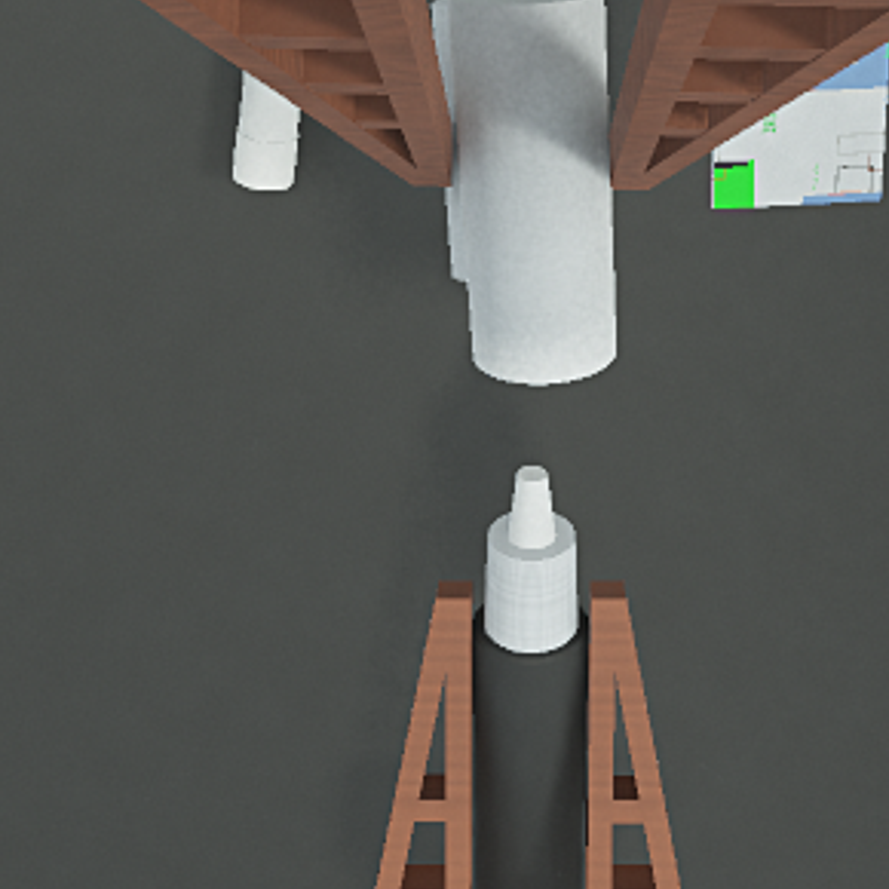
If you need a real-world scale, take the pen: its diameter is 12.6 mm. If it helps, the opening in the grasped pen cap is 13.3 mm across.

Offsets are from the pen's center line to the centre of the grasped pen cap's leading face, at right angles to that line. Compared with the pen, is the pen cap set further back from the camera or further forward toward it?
Further forward
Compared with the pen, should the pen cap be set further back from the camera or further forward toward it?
Further back
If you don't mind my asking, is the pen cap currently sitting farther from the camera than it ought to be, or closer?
closer
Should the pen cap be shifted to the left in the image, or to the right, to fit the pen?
It should be shifted to the left.
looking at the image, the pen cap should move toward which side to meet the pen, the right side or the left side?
the left side
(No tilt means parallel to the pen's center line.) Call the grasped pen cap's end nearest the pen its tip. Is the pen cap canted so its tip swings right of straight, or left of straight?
Right
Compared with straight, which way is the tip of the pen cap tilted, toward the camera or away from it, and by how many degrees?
Toward the camera, 4°
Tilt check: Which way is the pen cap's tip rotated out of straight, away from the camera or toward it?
The tip is rotated 4° toward the camera.
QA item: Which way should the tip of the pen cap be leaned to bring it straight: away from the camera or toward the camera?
The tip should be leaned 4° away from the camera.
